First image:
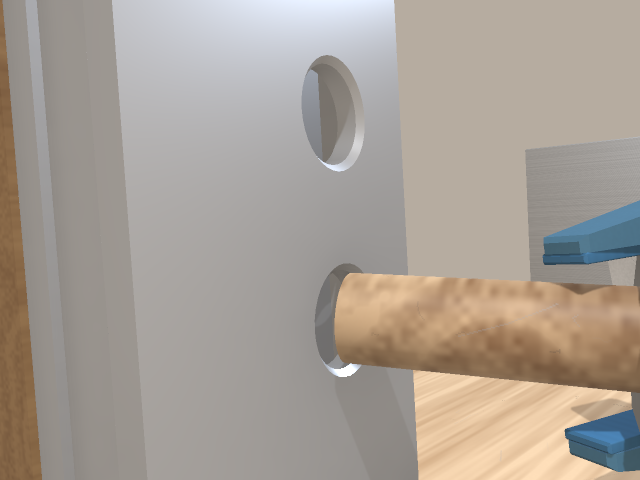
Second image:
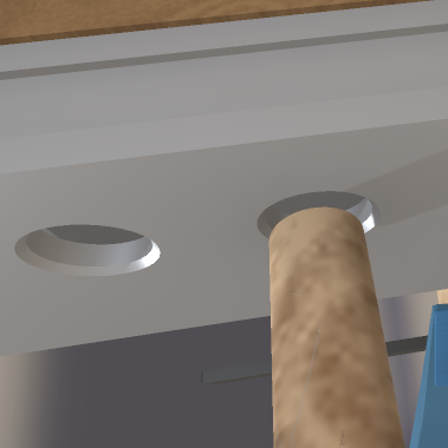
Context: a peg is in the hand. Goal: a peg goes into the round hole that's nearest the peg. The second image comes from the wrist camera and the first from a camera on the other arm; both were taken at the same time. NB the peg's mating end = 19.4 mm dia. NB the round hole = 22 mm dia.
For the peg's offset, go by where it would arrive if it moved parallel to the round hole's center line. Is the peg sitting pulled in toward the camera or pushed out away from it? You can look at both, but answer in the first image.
Pulled in toward the camera, 2.9 mm.
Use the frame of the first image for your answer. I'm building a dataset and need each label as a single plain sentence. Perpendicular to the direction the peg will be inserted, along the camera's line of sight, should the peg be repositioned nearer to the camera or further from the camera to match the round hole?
It should be repositioned further from the camera.
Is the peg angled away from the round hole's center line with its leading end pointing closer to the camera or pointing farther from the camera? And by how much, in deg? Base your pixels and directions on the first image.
14° closer
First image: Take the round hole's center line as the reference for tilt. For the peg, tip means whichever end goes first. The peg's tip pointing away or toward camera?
toward
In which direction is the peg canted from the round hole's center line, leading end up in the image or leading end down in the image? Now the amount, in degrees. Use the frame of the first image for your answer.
1° up
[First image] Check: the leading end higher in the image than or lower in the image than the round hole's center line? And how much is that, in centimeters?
0.05 cm higher
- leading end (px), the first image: (349, 317)
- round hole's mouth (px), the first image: (347, 319)
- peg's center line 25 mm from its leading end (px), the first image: (467, 326)
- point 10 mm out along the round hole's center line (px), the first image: (386, 322)
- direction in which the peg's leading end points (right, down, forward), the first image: [-0.93, -0.03, 0.36]
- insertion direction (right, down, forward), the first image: [-0.82, 0.02, 0.57]
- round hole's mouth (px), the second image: (320, 221)
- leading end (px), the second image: (317, 238)
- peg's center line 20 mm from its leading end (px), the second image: (326, 327)
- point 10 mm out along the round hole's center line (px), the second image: (323, 267)
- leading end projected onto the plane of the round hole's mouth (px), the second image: (316, 227)
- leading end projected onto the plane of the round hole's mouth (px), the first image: (340, 317)
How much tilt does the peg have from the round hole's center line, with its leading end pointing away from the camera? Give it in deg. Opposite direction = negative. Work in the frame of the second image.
14
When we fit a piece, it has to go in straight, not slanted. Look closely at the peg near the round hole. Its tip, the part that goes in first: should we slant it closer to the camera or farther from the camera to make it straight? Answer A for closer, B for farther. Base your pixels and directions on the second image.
A
